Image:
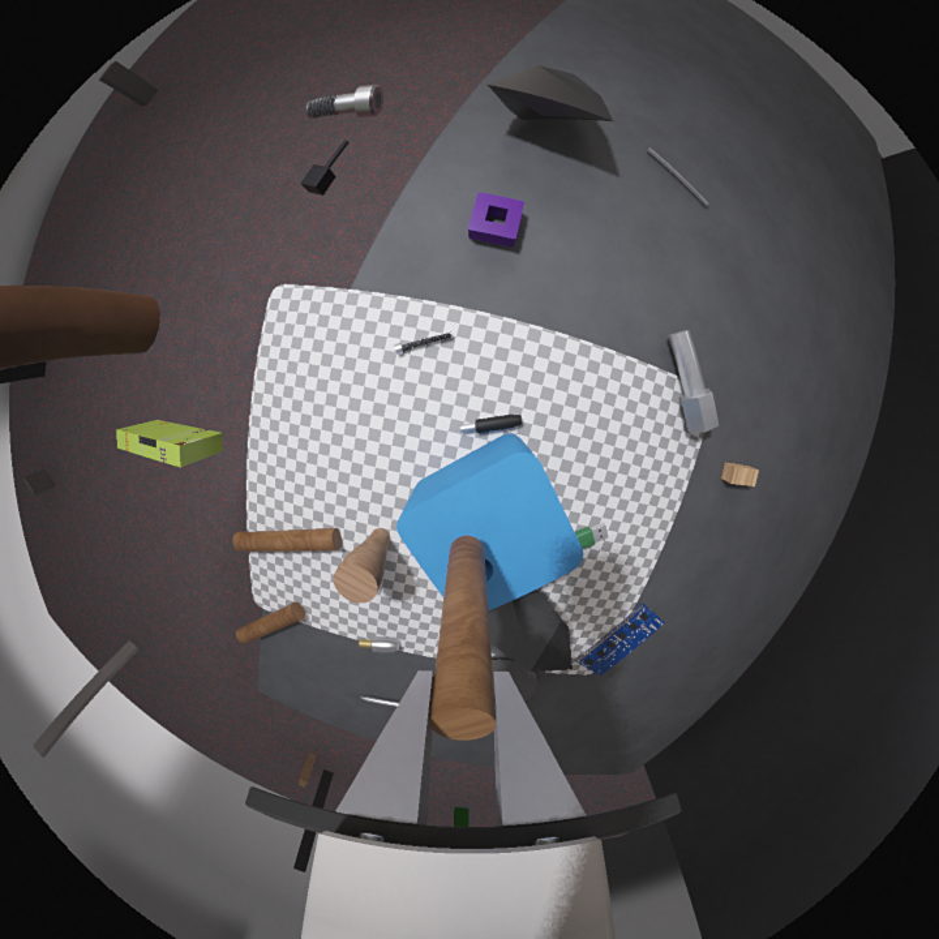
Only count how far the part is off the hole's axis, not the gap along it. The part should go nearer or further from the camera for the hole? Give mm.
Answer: Further, 21 mm.
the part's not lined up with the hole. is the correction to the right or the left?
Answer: to the right
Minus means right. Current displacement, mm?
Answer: 6 mm
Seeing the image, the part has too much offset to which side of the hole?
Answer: The left
